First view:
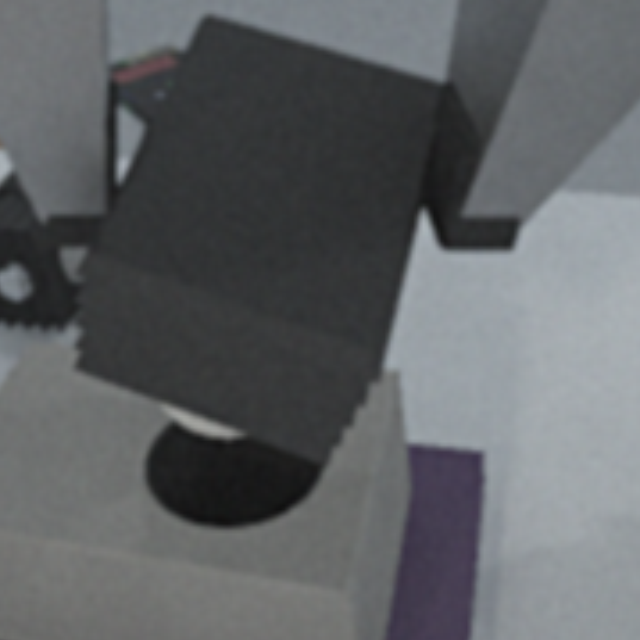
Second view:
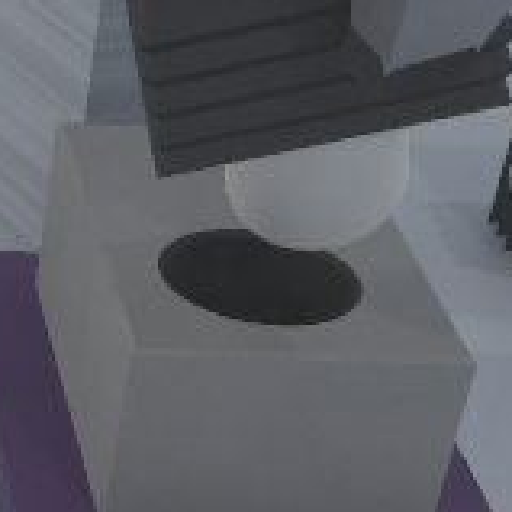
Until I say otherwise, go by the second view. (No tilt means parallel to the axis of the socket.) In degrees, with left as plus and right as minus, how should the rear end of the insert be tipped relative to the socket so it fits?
-10°
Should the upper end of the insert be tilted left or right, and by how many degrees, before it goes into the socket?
Right, 10 degrees
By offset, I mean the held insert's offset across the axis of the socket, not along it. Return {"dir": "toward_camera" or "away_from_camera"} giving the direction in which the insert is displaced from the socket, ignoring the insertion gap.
{"dir": "away_from_camera"}
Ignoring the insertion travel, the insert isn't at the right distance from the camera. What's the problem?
It's too far from the camera.
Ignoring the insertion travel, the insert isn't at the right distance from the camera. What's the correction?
Bring it closer to the camera.
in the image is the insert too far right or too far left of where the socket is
too far right
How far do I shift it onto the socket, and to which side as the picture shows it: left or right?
5.5 mm to the left
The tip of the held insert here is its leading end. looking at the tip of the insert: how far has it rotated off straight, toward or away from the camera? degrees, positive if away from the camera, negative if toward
+28°
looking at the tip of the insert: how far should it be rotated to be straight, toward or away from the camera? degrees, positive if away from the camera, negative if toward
-28°
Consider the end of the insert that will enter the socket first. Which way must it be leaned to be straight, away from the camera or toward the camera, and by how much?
Toward the camera, 28°
